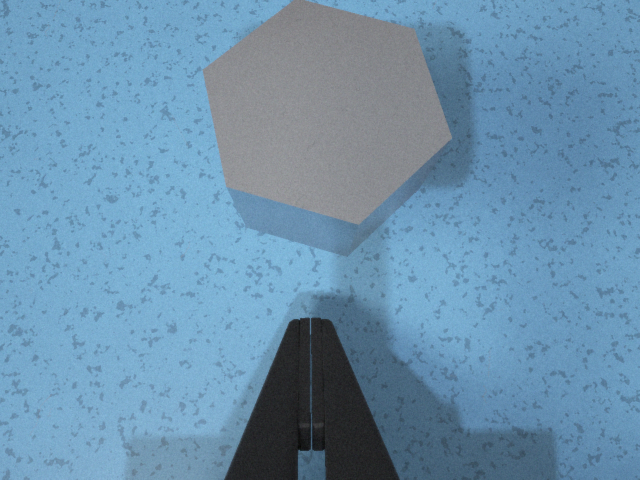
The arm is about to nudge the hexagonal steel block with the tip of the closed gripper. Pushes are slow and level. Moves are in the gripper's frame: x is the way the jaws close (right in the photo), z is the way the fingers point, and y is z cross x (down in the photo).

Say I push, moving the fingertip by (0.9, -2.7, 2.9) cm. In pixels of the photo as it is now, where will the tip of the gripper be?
(345, 173)

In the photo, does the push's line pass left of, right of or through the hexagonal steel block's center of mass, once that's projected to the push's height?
Right of it

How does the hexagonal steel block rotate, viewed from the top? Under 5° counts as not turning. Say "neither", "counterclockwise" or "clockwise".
counterclockwise
